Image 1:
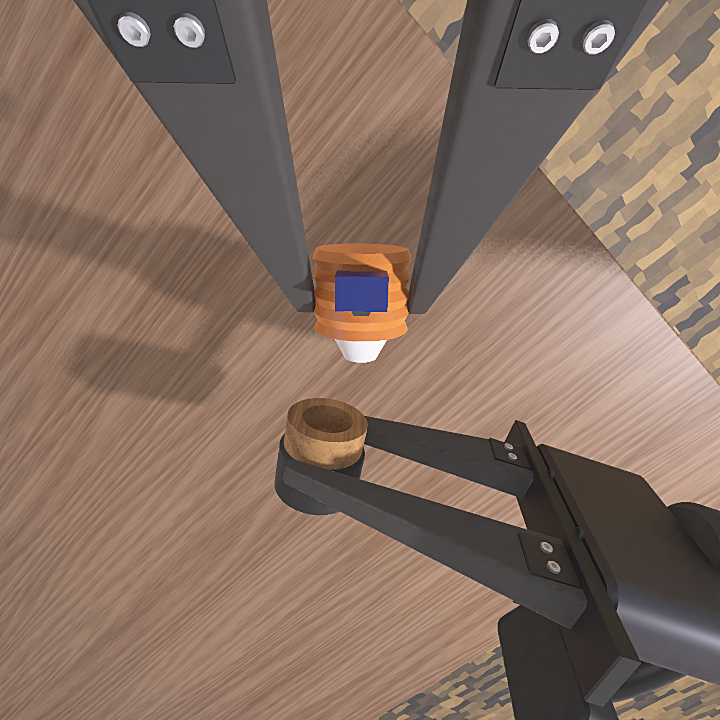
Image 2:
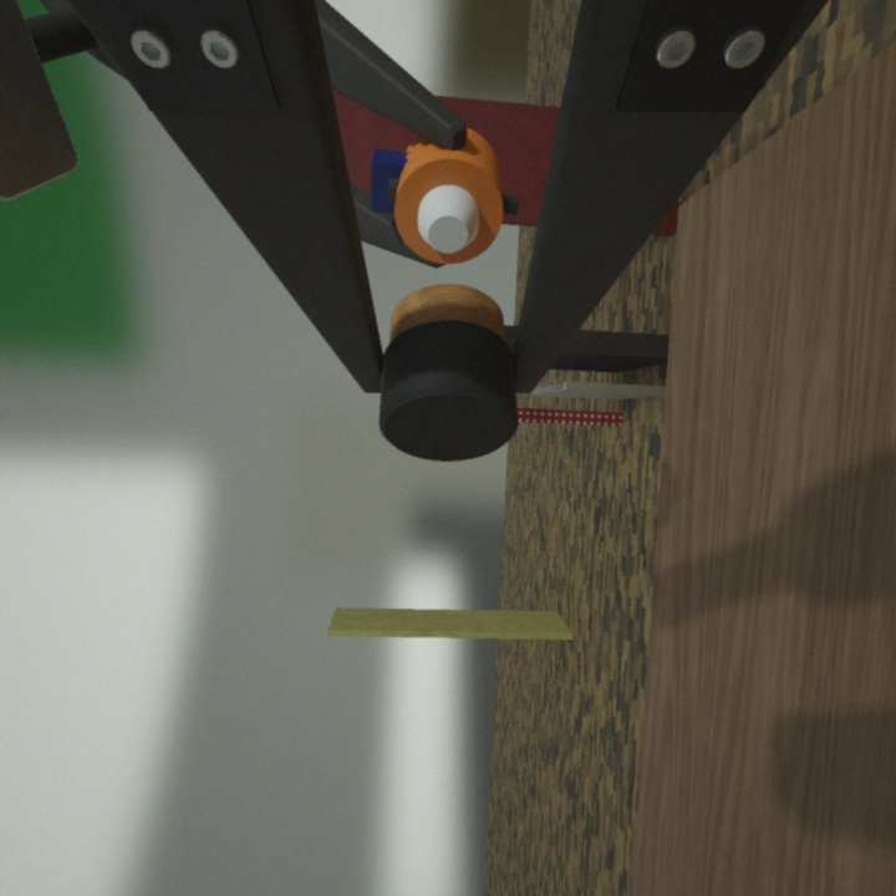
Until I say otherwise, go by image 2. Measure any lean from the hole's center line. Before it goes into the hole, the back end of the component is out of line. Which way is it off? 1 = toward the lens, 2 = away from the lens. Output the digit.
2
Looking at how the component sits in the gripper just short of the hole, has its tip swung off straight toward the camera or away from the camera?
Its tip has swung 9.9° toward the camera.
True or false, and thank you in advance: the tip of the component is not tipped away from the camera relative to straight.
True
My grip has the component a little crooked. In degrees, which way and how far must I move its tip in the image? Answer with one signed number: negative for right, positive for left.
-1.5°
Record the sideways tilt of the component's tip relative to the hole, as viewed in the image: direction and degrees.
Left, 1.5°
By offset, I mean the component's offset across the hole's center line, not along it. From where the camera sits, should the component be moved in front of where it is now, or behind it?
behind
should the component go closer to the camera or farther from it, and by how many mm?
farther from the camera, 7 mm
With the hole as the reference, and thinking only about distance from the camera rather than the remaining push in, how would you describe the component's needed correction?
Further from the camera
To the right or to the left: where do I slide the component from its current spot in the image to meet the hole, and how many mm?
To the left, 1 mm
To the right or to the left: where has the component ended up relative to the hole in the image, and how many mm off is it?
To the right, 1 mm
